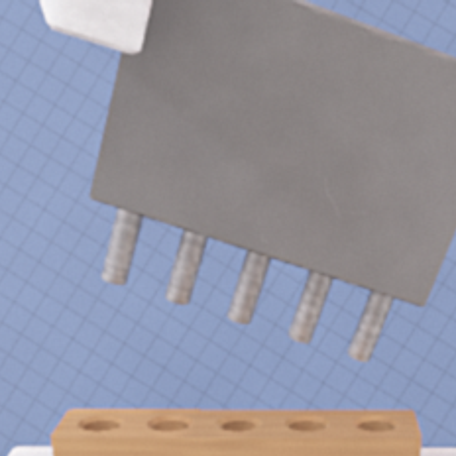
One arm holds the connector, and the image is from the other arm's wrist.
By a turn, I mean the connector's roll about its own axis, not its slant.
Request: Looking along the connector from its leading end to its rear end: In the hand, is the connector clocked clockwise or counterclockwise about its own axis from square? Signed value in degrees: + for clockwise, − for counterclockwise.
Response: -16
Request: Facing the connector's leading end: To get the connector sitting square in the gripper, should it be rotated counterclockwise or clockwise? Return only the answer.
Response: clockwise
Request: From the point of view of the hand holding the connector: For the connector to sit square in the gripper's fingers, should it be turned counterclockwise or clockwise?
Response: counterclockwise
